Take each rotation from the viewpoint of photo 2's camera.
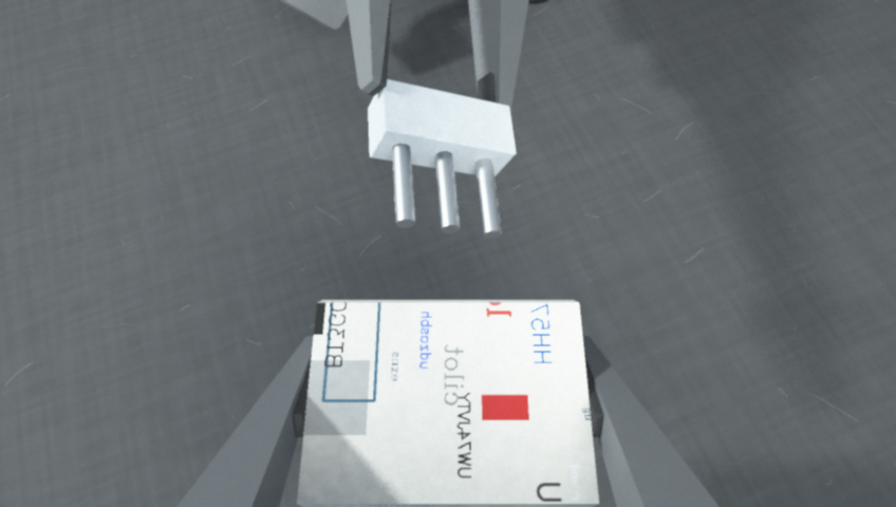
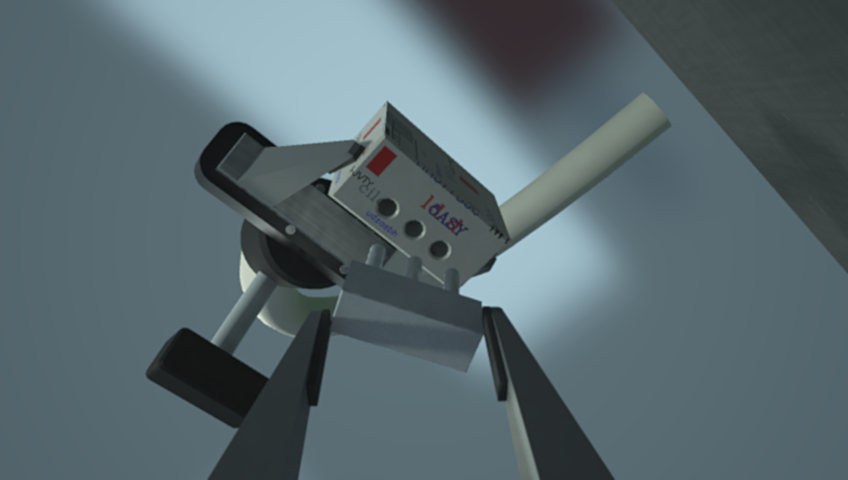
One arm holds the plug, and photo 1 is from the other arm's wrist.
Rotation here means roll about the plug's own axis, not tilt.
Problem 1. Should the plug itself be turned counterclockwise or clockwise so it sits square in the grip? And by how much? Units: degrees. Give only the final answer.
counterclockwise, 19°
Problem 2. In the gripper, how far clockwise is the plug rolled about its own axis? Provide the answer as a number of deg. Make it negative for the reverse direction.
19
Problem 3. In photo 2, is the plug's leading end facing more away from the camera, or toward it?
away
